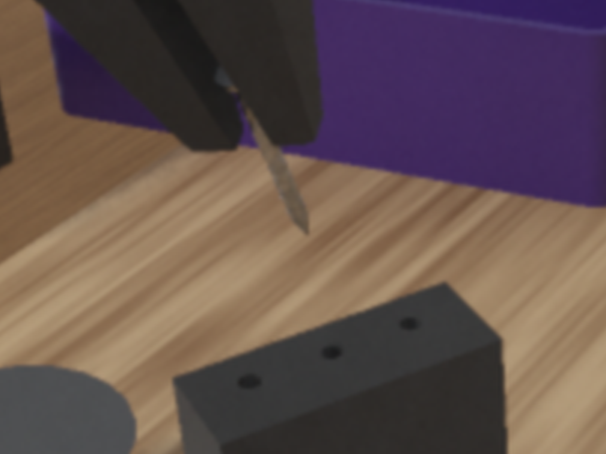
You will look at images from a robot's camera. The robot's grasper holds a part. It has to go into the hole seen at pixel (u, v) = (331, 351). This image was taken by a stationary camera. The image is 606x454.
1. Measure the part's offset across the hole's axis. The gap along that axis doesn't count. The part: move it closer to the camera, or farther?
Farther
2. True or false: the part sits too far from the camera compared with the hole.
False
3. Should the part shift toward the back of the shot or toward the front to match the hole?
Toward the back
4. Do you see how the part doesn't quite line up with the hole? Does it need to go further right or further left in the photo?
It needs to go further right.
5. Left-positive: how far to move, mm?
-1.5 mm
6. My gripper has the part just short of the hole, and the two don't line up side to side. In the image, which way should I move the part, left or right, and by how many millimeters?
Right, 1.5 mm
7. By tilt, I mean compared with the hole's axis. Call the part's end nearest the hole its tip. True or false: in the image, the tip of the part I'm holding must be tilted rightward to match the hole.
False
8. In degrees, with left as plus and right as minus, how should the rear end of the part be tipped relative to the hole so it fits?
-13°
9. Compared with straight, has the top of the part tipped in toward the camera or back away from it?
It has tipped 10 degrees in toward the camera.
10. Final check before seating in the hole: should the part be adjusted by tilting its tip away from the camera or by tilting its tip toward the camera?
It should be adjusted by tilting its tip 10° toward the camera.
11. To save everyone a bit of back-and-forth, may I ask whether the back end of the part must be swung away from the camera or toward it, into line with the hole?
Away
